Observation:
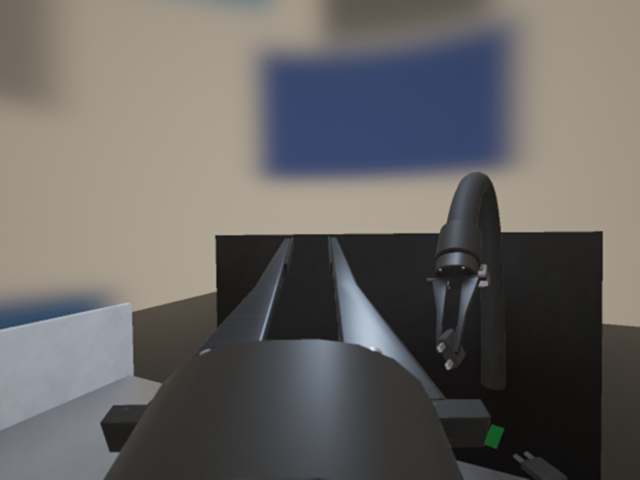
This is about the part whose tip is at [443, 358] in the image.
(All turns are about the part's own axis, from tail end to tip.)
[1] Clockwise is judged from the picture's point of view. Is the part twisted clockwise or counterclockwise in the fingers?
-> Counterclockwise
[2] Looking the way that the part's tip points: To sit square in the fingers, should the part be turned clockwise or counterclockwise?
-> Counterclockwise
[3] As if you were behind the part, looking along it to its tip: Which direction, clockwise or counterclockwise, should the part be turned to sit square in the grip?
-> Counterclockwise
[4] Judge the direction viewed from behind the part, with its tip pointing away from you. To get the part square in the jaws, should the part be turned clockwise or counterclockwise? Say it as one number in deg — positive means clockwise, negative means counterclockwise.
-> -17.6
